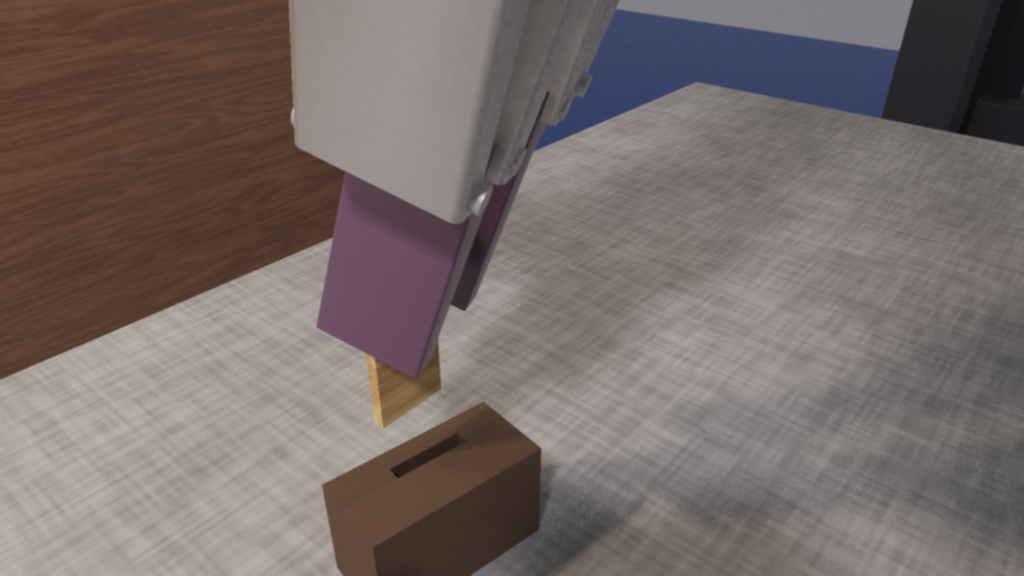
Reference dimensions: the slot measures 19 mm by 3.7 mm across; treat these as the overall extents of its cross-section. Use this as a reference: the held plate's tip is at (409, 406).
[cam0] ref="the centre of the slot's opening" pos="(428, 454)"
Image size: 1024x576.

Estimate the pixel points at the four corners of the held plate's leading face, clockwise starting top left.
(374, 423), (432, 384), (441, 389), (383, 429)
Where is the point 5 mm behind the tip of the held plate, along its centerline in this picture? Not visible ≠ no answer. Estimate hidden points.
(407, 389)
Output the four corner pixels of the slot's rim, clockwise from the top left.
(389, 469), (457, 433), (466, 441), (397, 478)
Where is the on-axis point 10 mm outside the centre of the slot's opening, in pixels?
(426, 421)
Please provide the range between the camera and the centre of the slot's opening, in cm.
17.5 cm
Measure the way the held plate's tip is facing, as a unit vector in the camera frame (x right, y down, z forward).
[0.00, 0.85, 0.52]
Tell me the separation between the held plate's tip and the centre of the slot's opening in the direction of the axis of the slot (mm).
11 mm
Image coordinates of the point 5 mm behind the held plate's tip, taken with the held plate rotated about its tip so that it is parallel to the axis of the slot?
(407, 389)
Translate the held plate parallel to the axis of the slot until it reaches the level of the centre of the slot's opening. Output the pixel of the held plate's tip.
(412, 441)
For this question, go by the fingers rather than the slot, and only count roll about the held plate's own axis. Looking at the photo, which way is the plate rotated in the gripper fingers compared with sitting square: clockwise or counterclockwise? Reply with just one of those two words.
clockwise
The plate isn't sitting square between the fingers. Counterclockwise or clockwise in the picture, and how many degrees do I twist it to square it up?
Counterclockwise, 21.0°
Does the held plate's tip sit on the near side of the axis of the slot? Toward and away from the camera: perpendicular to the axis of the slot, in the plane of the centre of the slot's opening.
No
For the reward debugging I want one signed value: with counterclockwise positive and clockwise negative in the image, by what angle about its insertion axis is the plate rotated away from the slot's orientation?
10.6°
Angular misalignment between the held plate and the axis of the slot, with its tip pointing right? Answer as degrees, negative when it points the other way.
0.0
